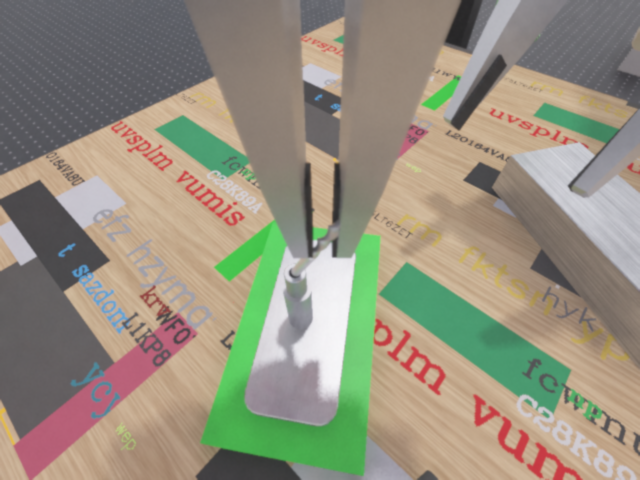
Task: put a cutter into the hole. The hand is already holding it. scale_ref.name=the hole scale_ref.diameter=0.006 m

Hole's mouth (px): (294, 272)
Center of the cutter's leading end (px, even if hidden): (296, 271)
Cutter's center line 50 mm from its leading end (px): (332, 231)
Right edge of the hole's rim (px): (301, 271)
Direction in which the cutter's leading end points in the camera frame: [-0.30, 0.34, 0.89]
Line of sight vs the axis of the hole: 31.1°
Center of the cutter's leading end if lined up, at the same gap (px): (294, 269)
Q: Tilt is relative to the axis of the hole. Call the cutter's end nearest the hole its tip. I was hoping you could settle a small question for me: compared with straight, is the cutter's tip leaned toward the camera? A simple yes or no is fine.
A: No
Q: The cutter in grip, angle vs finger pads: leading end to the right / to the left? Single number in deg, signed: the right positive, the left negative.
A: -17.5
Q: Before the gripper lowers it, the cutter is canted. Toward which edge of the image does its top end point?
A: Right
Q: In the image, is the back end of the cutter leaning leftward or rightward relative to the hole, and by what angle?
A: Rightward, 14.8°
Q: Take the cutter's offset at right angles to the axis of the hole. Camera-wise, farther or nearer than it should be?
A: Nearer
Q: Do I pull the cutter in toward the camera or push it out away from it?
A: Push it out away from the camera, 1.0 mm.
